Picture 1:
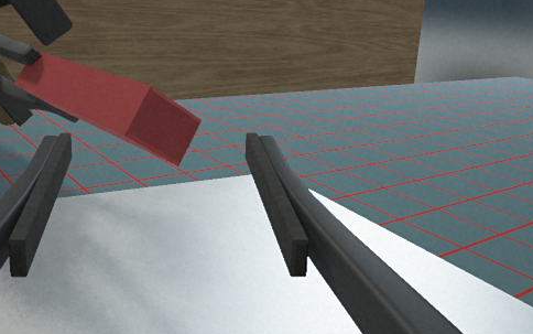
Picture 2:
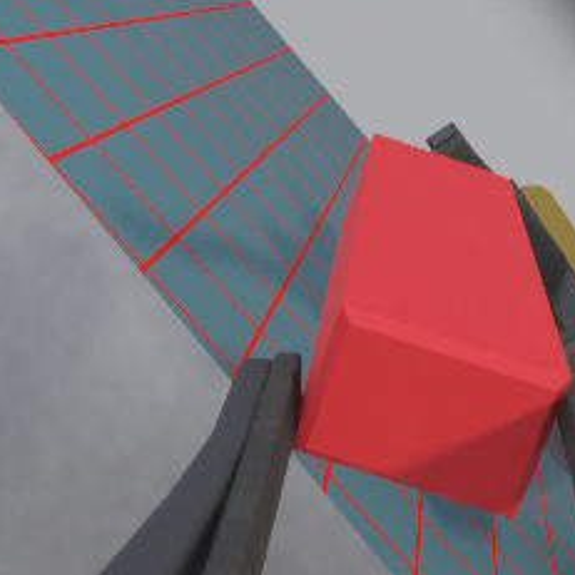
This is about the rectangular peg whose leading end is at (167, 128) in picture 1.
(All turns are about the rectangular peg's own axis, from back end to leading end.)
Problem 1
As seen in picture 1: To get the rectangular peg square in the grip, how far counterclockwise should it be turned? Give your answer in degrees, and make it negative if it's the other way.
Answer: -19.3

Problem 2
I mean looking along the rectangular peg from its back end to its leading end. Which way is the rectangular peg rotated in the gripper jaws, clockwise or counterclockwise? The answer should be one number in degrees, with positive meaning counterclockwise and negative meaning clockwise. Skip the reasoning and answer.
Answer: -19.3

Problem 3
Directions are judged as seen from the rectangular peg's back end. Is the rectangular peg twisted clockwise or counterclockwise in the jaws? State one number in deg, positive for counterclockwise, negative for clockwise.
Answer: -19.3

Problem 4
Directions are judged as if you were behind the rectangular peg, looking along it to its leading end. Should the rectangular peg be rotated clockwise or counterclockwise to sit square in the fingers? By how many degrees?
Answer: 19.3° counterclockwise
